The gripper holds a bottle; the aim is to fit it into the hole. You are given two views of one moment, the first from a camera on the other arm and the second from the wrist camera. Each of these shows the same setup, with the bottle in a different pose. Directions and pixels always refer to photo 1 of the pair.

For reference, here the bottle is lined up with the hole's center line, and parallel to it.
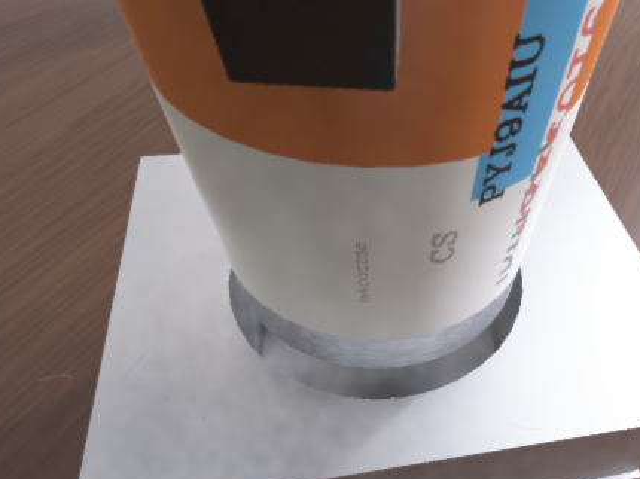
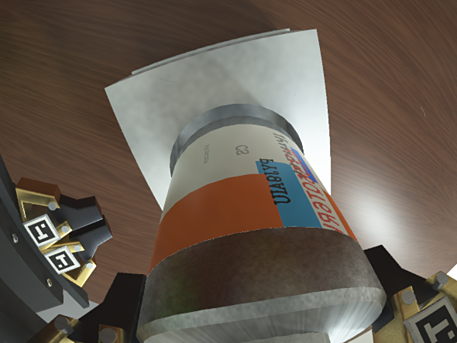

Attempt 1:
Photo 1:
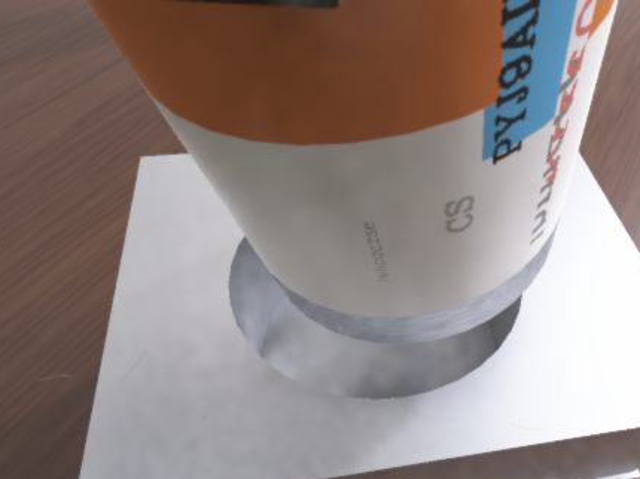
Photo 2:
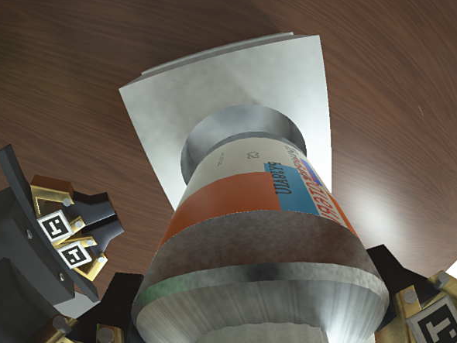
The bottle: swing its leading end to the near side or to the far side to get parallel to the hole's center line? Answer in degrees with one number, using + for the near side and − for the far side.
6

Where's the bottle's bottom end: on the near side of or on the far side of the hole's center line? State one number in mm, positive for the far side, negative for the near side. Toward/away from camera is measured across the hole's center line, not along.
3
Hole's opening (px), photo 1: (378, 268)
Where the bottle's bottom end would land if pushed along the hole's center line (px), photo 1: (405, 260)
